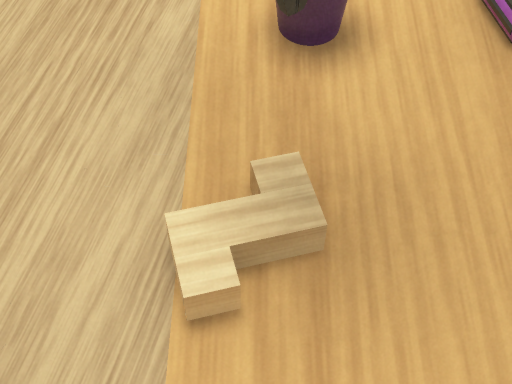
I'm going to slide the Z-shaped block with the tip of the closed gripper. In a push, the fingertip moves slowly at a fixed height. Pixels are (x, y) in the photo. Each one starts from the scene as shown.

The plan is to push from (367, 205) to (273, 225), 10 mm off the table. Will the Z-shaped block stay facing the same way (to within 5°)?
Yes.

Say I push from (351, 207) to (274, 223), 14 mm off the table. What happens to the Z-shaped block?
It slides along with almost no turn.

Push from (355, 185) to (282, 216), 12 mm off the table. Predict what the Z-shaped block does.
It slides along with almost no turn.

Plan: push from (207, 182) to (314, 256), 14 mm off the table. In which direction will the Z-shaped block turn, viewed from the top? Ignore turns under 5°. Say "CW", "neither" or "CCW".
CW

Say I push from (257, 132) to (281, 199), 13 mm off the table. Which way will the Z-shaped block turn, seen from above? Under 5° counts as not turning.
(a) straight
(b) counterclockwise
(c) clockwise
c

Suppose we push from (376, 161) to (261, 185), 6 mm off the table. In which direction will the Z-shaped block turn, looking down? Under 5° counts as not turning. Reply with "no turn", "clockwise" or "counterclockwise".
counterclockwise

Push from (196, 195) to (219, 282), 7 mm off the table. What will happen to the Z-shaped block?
It slides, and turns counterclockwise by about 45° (seen from above).

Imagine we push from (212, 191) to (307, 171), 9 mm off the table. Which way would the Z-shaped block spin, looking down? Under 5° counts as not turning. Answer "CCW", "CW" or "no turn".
CW

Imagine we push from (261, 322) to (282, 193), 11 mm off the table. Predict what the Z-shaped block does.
It slides, and turns counterclockwise by about 35° (seen from above).

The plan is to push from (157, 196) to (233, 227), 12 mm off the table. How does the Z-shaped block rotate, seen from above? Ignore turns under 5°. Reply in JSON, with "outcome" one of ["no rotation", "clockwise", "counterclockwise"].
{"outcome": "counterclockwise"}
